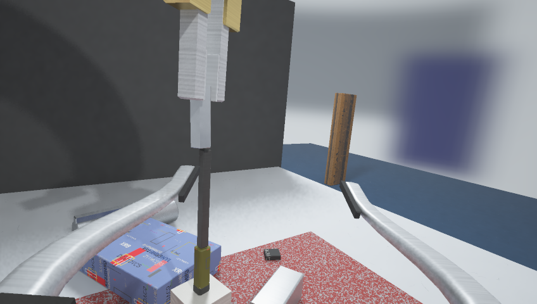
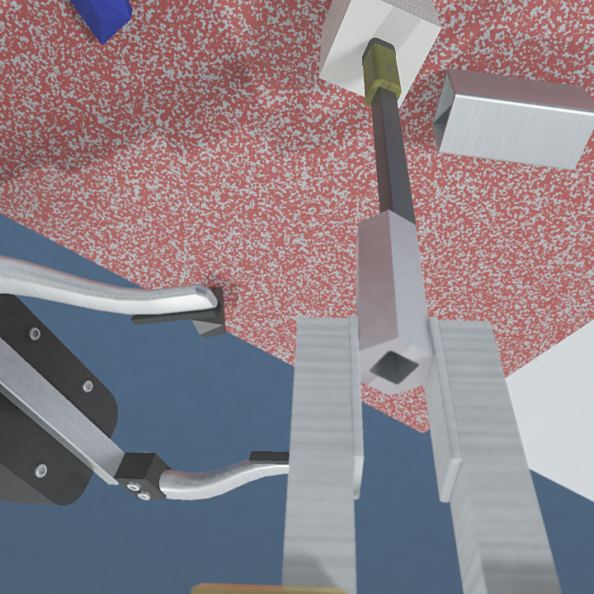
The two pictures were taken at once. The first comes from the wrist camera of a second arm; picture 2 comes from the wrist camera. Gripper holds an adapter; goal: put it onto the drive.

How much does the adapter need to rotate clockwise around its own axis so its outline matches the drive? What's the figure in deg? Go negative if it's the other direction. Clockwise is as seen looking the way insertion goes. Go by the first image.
-9

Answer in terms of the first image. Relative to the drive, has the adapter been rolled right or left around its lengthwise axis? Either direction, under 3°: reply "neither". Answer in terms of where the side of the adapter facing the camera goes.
left

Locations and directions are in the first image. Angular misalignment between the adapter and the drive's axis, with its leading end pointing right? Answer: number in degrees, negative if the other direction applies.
+2

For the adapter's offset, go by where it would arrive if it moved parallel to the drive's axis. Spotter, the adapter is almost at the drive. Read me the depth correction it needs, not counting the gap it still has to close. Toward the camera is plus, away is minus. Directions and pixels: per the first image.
-2 mm

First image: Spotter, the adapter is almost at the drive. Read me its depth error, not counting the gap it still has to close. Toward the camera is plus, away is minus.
+2 mm

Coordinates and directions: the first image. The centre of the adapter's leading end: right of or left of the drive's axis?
left

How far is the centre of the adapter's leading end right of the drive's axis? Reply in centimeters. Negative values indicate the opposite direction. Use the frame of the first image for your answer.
-0.3

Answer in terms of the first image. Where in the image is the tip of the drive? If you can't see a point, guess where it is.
[205, 148]

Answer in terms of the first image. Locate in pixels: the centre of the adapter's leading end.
[201, 146]

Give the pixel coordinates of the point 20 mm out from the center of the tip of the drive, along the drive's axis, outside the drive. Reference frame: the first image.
[206, 120]

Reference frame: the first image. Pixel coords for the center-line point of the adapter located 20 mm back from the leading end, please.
[200, 118]

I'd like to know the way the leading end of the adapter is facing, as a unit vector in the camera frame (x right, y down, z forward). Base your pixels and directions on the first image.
[-0.05, 0.98, 0.20]

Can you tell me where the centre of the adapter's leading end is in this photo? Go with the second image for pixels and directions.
[385, 236]

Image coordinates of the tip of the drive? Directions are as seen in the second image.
[399, 235]

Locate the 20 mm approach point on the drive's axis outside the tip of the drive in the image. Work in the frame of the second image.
[406, 291]

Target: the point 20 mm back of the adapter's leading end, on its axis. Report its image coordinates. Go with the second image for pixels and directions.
[388, 291]

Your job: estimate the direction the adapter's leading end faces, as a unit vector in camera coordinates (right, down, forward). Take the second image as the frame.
[0.06, -0.65, 0.76]

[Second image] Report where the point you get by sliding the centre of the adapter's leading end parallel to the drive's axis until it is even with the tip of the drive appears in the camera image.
[384, 231]

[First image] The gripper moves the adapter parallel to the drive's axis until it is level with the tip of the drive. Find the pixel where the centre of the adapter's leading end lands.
[201, 149]

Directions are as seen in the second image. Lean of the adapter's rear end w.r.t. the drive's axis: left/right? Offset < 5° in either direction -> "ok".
ok
